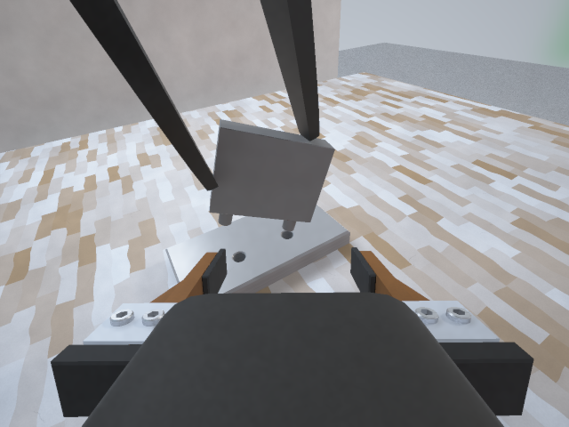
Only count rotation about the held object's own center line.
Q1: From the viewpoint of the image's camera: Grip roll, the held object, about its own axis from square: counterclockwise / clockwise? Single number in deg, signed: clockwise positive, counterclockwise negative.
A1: 13
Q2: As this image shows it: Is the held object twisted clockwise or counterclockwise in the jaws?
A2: Clockwise
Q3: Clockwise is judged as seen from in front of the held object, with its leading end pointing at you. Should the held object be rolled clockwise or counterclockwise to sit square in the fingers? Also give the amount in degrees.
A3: 13° clockwise
